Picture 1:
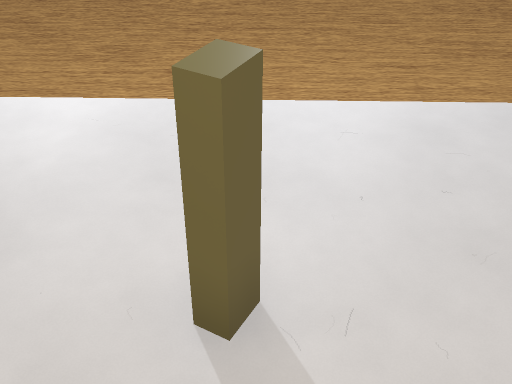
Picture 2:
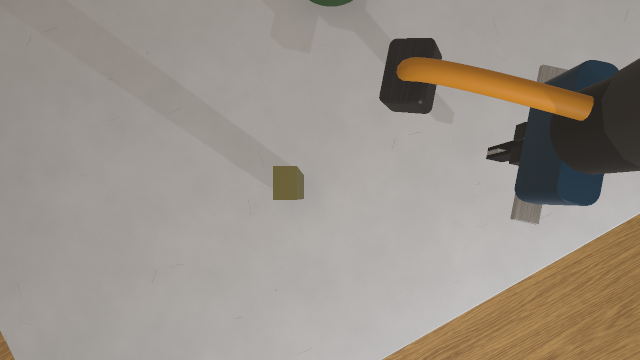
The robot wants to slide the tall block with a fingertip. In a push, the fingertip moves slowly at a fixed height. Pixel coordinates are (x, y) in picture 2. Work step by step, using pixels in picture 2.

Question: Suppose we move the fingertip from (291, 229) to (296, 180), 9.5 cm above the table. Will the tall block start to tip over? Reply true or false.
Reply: Center of mass: (291, 185)
The push is 9.5 cm up, and the edge of the base is 1.3 cm past the center of mass.
Tipping takes table friction over about 0.1, and most tables have more.
Answer: true
